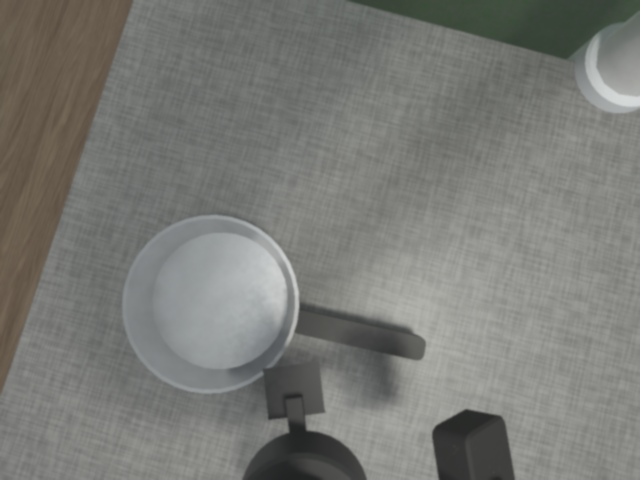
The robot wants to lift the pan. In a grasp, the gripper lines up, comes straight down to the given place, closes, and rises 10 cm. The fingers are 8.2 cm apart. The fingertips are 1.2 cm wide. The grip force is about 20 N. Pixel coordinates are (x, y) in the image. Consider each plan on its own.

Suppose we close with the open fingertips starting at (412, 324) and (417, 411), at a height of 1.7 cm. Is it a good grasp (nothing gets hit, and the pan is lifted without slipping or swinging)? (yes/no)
no

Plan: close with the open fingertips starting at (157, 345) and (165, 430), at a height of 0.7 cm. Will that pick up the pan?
No
